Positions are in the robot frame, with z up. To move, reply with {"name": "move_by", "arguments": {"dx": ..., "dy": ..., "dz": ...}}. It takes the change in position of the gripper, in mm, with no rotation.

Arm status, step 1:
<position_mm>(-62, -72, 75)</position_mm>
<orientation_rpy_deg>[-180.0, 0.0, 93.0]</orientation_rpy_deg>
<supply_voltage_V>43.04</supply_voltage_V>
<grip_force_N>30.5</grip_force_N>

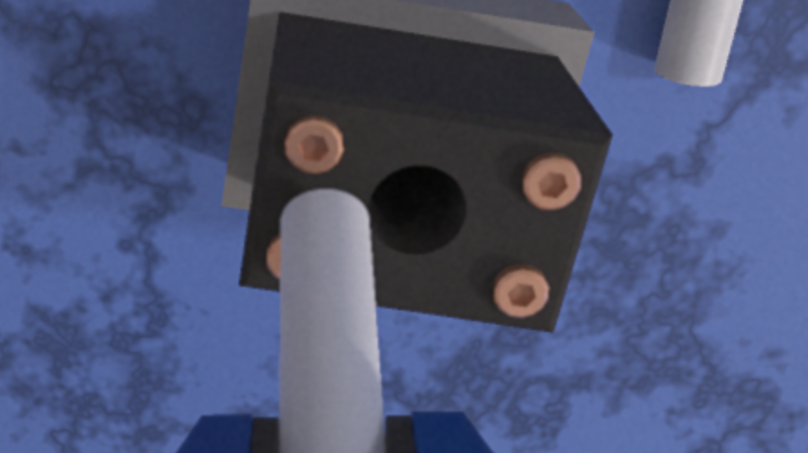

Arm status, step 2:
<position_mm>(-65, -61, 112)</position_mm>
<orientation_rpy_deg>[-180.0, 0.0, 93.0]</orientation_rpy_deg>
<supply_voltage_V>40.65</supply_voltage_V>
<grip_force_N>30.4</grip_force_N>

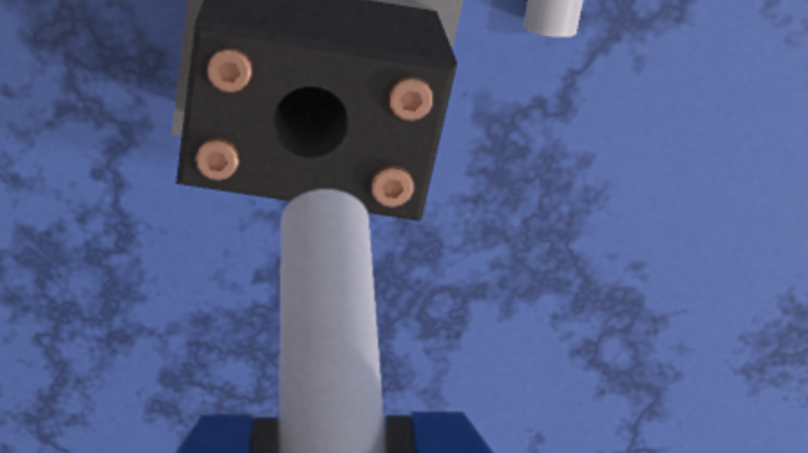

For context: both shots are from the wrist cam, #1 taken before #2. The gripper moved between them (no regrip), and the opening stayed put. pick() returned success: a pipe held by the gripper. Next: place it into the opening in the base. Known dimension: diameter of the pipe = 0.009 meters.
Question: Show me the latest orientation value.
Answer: [-180.0, 0.0, 93.0]
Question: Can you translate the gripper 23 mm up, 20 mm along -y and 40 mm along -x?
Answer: {"name": "move_by", "arguments": {"dx": -40, "dy": -20, "dz": 23}}
